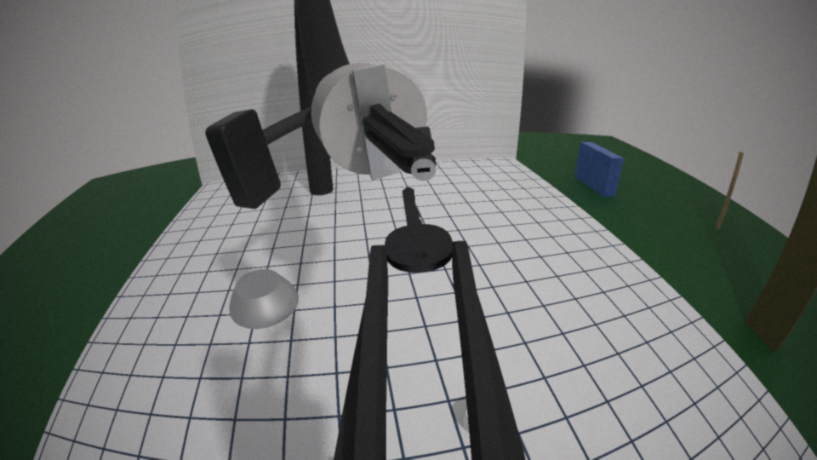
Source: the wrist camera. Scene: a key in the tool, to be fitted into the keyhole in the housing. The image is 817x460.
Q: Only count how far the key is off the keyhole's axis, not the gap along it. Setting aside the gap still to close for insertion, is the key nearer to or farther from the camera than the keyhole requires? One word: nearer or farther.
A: farther
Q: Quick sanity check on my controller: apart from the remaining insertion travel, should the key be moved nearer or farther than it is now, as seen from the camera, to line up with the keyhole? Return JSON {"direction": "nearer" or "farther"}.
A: {"direction": "nearer"}
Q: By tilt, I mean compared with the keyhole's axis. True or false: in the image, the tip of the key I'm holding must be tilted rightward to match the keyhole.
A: True
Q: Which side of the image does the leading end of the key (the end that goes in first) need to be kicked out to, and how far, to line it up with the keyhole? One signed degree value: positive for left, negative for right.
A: -5°
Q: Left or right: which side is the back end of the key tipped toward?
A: Right
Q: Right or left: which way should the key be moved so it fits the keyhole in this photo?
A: right
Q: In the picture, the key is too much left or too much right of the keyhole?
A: Too much left
